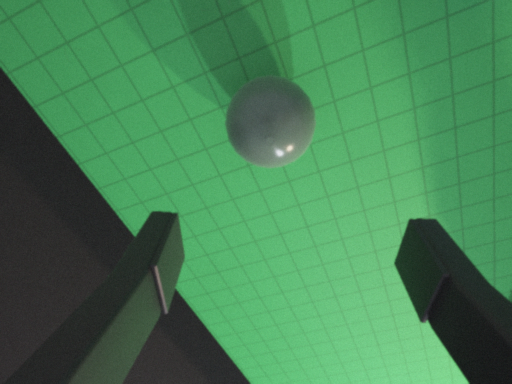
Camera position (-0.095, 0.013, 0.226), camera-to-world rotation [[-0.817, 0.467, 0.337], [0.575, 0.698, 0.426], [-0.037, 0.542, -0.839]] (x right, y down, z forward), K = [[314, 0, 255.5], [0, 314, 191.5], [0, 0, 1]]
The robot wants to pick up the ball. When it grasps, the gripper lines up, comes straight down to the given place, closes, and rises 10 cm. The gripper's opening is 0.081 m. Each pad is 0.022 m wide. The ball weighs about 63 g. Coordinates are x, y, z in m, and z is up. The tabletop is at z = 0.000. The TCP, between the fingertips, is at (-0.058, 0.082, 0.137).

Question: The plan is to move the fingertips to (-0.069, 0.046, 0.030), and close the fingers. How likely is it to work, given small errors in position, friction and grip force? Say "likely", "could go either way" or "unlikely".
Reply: unlikely

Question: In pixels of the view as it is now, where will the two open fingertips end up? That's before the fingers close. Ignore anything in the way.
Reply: (195, 73) and (331, 75)

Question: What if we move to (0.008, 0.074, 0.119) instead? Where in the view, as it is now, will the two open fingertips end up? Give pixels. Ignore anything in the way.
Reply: (76, 258) and (244, 263)

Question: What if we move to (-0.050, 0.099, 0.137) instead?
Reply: (194, 269) and (395, 276)

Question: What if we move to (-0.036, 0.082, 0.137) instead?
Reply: (140, 259) and (344, 265)

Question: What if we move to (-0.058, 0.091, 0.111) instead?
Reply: (207, 211) and (387, 216)
